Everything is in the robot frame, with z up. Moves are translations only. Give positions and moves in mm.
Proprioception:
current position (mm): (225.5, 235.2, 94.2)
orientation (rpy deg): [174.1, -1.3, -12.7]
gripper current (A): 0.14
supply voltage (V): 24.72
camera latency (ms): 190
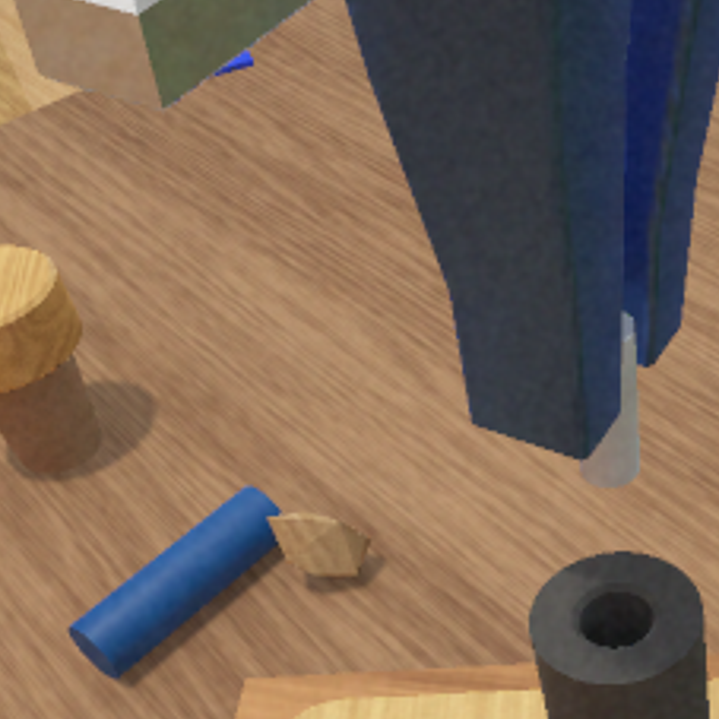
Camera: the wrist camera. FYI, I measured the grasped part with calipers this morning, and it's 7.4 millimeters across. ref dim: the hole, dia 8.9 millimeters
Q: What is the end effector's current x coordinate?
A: 225.5
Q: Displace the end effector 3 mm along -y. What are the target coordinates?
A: (225.5, 232.2, 94.2)
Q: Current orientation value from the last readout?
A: [174.1, -1.3, -12.7]
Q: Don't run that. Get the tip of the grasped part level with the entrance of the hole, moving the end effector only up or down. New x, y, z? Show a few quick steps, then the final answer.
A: Now at (225.5, 235.2, 94.2)
Move by (0.0, 0.0, -8.0)
x: 225.5 + 0.0 = 225.5
y: 235.2 + 0.0 = 235.2
z: 94.2 - 8.0 = 86.2
Final answer: (225.5, 235.2, 86.2)
